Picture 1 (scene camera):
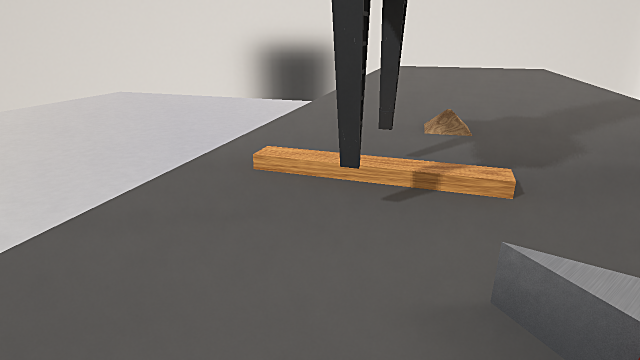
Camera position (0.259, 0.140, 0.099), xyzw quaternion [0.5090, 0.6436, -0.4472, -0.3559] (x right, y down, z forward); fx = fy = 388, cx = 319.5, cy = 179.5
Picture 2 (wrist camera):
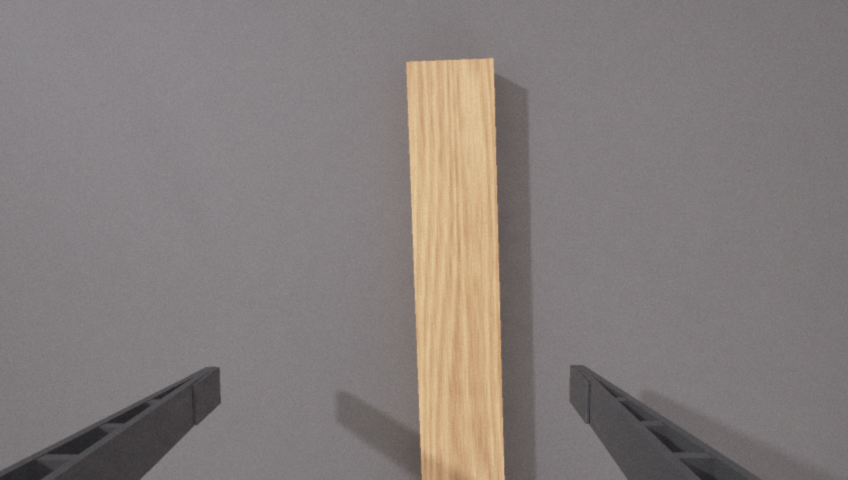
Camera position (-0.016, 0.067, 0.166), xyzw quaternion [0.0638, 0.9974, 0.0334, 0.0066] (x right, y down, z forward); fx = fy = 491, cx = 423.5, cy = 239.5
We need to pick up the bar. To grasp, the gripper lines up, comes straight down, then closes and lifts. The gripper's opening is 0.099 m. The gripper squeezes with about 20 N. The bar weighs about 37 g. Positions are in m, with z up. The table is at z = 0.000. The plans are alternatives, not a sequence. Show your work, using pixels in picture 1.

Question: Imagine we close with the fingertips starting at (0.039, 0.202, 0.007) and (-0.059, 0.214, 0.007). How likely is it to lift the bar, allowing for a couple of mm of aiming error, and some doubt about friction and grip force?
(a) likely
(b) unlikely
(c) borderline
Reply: Open fingertips: (515, 210) and (503, 161)
Their height above the table: 0.007 m
Way in: clear.
The fingers overlap it by 0.005 m from their tips.
Width at the pads: 0.026 m
Once gripped, the pads press on it head-on.
Weight: about 37 g
Center of mass: (374, 169), 0.092 m horizontally from the middle of where it's gripped
The pads can hold that.
Answer: a

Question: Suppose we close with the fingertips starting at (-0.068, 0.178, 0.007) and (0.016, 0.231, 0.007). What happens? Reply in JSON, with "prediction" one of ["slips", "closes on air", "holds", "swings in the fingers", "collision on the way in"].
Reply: Open fingertips: (454, 156) and (557, 201)
Their height above the table: 0.007 m
Way in: clear.
The fingers overlap it by 0.006 m from their tips.
They meet a corner or a slope.
That's too steep for friction to hold.
Answer: {"prediction": "slips"}

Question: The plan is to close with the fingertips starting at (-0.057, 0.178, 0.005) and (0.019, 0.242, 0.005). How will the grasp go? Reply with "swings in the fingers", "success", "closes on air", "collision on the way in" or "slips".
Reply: Open fingertips: (455, 161) and (579, 206)
Their height above the table: 0.005 m
Way in: clear.
The fingers overlap it by 0.007 m from their tips.
They meet a corner or a slope.
That's too steep for friction to hold.
Answer: slips

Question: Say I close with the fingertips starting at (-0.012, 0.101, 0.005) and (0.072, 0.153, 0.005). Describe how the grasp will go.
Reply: Open fingertips: (351, 172) and (426, 231)
Their height above the table: 0.005 m
Way in: a finger hits the bar at (344, 162).
Answer: A finger hits the bar on the way in.

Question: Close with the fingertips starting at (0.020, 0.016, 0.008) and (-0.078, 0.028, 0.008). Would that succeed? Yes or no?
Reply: Open fingertips: (226, 173) and (285, 141)
Their height above the table: 0.008 m
Way in: clear.
The fingers overlap it by 0.005 m from their tips.
Width at the pads: 0.026 m
Once gripped, the pads press on it head-on.
Weight: about 37 g
Center of mass: (374, 169), 0.093 m horizontally from the middle of where it's gripped
The pads can hold that.
Answer: Yes
